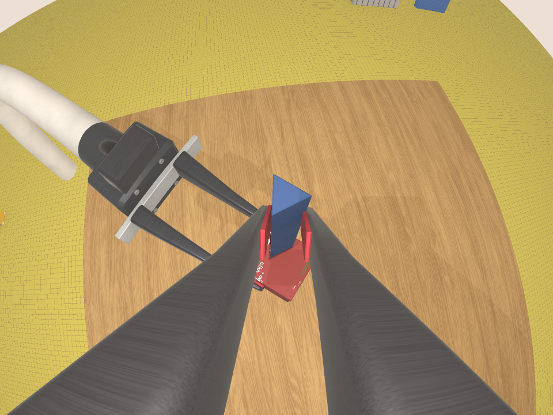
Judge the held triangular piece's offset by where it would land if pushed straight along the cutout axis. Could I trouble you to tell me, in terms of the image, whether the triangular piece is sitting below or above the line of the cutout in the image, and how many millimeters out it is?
Below, 3 mm

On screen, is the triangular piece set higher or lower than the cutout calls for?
lower
